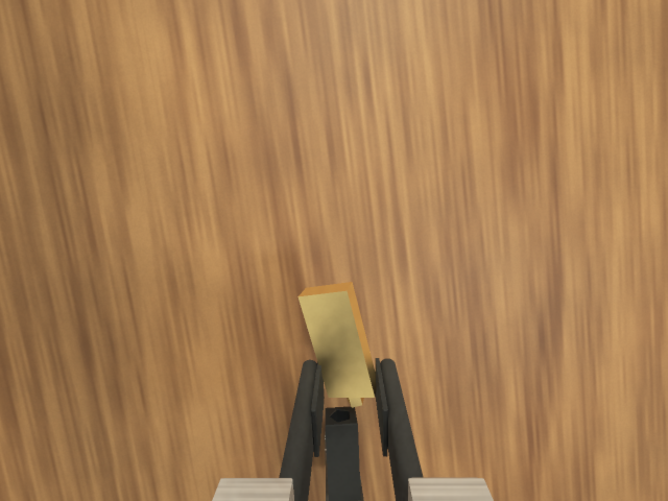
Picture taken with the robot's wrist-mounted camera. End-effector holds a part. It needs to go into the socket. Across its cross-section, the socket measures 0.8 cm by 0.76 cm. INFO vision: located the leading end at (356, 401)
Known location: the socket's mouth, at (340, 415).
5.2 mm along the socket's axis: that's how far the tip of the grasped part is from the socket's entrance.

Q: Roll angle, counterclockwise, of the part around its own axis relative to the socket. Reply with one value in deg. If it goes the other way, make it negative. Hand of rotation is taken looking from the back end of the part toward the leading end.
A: -20
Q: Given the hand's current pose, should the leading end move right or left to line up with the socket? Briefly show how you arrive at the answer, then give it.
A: Leading end at (356, 401), socket at (340, 415)
Gap along the axis ≈ 5.2 mm
Pushed straight in, it lands at (356, 414)
Its miss has a component of 16.4 px right
Scale that way ≈ 2.59 px/mm
Offset = 16.4 / 2.59 = 6.3 mm
So: Left
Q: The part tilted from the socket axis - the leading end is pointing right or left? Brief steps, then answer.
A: Leading end at (356, 401)
30 mm back along its center line: (337, 333)
If it were straight, that would be at (353, 325)
The difference has a component of 16.4 px left
At about 2.71 px/mm, that's 16.4 / 2.71 = 6.1 mm
Its back end leans asin(6.1 / 30) = 12° that way, so its leading end points right
So: Right
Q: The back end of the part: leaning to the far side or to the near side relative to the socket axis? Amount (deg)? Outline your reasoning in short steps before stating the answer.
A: If it were straight, the part would be seen about 59° from end-on
It's seen about 51° from end-on
Its back end leans 59 - 51 = 8° to the near side, so its leading end points to the far side
So: Near side, 8 deg
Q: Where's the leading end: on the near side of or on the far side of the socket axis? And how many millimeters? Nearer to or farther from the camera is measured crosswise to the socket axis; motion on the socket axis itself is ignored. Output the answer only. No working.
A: Far side, 0.3 mm
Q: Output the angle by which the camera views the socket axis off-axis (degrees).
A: 57 deg
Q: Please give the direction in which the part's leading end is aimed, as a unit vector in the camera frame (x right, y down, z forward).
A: [0.25, 0.94, 0.24]
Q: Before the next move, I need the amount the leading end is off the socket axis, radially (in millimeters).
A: 6.3 mm
